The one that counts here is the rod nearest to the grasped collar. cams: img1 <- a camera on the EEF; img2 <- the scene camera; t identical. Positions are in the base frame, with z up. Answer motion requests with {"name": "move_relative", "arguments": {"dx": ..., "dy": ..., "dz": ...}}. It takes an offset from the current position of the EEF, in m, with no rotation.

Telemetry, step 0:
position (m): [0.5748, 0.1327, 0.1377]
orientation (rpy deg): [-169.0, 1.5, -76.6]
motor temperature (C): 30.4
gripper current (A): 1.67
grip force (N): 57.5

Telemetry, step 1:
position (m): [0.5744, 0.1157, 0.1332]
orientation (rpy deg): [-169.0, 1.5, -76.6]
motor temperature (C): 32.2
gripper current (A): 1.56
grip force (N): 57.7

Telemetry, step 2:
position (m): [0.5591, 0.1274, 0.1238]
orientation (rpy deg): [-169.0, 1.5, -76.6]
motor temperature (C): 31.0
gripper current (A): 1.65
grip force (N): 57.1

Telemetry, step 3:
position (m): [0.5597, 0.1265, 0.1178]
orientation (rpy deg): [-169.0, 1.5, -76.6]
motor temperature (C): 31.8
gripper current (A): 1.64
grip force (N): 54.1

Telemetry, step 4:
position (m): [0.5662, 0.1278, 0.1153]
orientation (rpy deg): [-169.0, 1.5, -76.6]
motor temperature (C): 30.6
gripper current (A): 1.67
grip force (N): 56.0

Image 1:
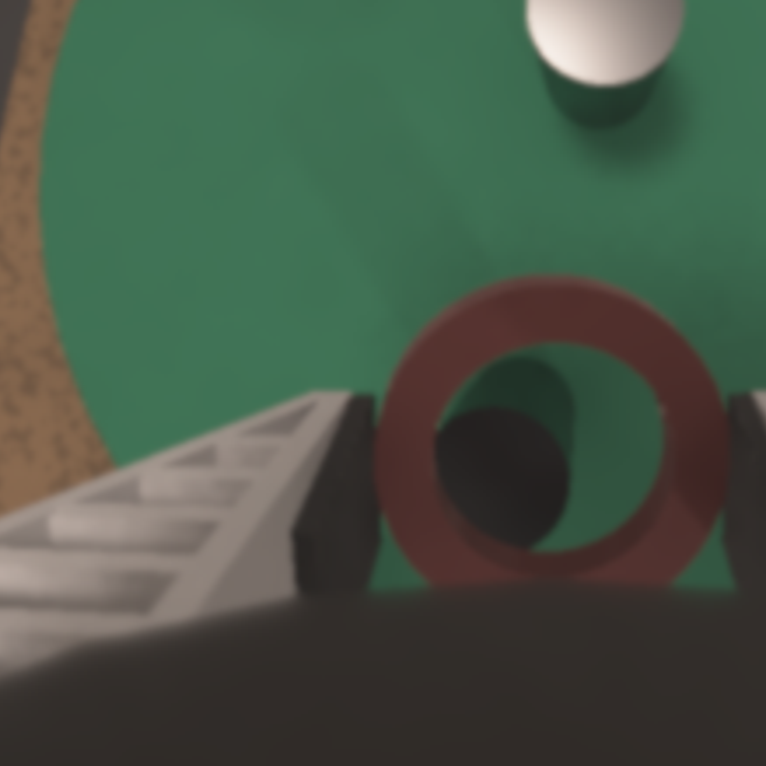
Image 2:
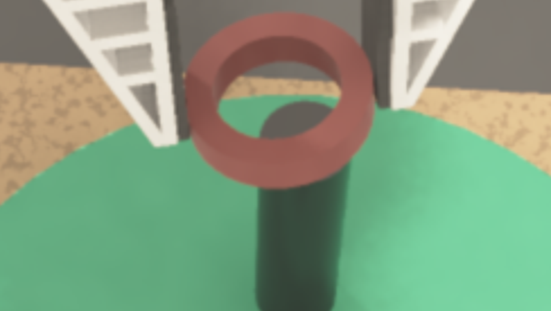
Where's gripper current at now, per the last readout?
1.67 A
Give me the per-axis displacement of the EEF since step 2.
[0.0071, 0.0004, -0.0085]
